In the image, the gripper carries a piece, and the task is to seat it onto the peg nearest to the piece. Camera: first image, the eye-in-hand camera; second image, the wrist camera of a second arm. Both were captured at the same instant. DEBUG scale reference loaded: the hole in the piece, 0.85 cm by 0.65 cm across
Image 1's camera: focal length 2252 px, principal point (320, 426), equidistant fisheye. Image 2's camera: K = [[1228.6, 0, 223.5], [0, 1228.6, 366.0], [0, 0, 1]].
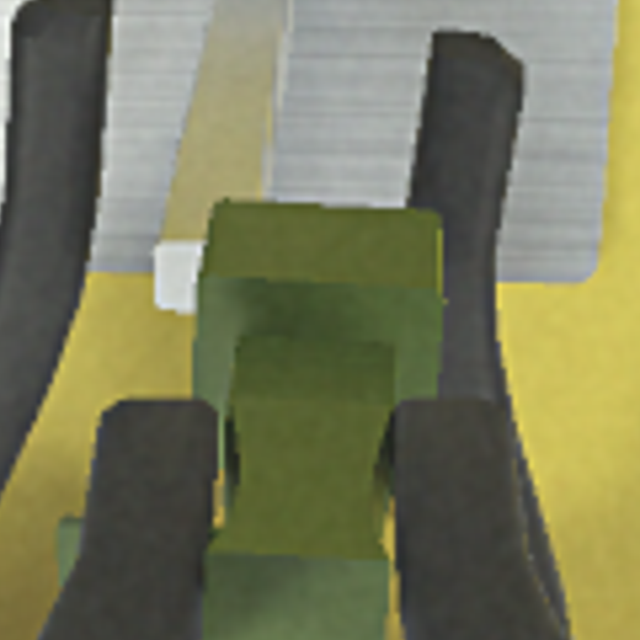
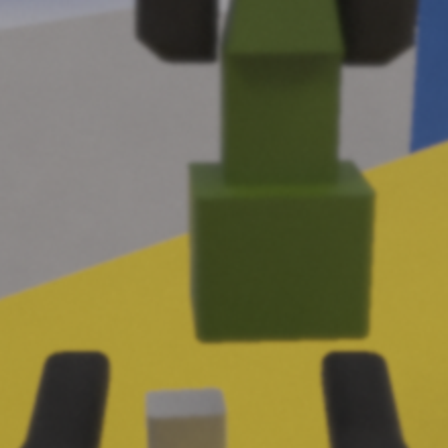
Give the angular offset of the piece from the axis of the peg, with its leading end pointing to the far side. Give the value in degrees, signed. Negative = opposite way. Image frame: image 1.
+3

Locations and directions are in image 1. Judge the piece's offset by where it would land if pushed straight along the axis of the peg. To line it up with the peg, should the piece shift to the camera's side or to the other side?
the other side

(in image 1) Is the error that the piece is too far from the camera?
No

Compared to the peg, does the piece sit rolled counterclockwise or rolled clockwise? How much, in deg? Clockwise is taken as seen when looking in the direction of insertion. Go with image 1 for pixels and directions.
clockwise, 2°
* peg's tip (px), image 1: (204, 277)
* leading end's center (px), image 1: (321, 295)
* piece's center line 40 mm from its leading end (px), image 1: (299, 568)
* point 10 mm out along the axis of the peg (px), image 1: (193, 337)
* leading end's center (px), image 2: (275, 316)
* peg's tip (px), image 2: (185, 402)
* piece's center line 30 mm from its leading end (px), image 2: (280, 16)
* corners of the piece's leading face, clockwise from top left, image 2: (189, 295), (346, 291), (371, 340), (195, 345)
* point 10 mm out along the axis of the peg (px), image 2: (184, 313)
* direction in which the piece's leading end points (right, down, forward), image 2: [0.00, 0.93, 0.38]
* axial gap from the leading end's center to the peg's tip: 8.0 mm
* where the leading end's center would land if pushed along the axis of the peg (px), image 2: (274, 386)
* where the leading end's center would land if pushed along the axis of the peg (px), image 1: (325, 248)

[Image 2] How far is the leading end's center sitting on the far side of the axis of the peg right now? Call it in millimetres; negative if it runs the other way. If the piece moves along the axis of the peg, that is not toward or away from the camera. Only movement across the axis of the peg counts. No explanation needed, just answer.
+3.9

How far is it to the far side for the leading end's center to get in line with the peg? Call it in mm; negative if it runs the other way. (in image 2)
-3.9
